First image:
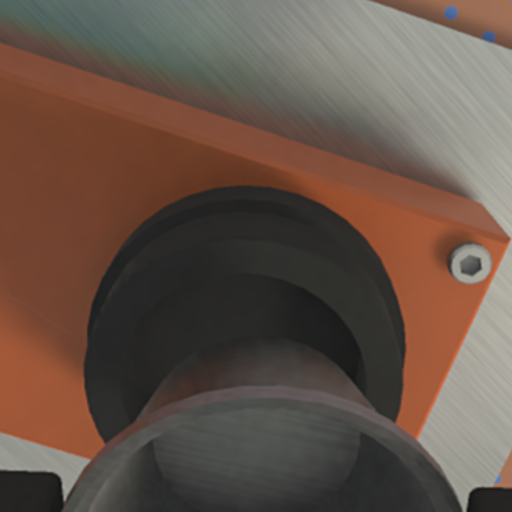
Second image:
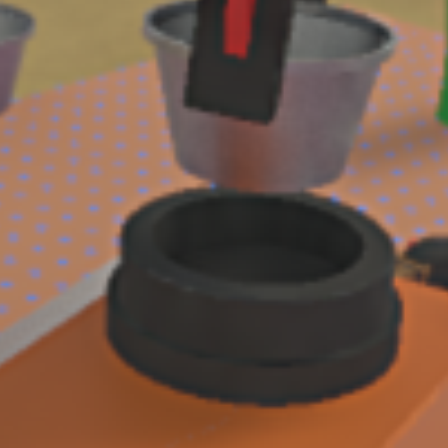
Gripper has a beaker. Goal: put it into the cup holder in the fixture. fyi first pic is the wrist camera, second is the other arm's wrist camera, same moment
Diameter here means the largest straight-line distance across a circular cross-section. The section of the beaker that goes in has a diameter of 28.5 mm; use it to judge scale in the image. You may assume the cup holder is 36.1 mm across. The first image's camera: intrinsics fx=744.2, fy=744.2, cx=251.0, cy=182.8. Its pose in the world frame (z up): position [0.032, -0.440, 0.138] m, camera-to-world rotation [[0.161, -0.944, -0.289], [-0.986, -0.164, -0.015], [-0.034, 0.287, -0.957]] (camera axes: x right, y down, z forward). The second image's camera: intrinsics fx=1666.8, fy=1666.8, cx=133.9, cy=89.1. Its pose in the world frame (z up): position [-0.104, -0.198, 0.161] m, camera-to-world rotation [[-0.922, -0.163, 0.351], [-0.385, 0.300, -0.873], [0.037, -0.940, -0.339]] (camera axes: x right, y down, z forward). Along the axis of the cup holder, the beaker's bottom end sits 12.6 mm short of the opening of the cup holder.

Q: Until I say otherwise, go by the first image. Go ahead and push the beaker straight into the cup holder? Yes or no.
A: No. Tilt the beaker's back end 3° left, pivoting on its leading end. Then push it straight in.
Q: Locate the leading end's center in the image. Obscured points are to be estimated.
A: (256, 434)
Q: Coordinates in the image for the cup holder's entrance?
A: (242, 387)
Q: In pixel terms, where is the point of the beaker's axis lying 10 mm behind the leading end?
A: (258, 487)
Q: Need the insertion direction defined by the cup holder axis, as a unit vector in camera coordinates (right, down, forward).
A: [0.03, -0.29, 0.96]
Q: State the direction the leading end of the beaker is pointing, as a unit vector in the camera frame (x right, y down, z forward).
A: [-0.02, -0.29, 0.96]
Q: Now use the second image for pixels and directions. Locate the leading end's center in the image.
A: (259, 162)
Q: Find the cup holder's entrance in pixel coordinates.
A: (257, 237)
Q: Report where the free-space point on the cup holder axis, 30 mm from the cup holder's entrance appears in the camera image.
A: (269, 70)
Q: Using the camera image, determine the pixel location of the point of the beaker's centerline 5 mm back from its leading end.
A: (261, 134)
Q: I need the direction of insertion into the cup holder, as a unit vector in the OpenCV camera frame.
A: [-0.04, 0.94, 0.34]
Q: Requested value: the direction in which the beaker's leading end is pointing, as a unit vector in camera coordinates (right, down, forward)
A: [-0.05, 0.95, 0.29]
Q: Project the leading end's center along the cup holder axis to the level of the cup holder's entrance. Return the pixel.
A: (254, 231)
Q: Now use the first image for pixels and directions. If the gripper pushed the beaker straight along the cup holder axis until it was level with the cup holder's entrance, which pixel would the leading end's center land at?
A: (258, 381)
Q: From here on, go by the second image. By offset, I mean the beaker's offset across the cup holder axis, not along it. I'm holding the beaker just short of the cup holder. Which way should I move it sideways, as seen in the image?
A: Right.
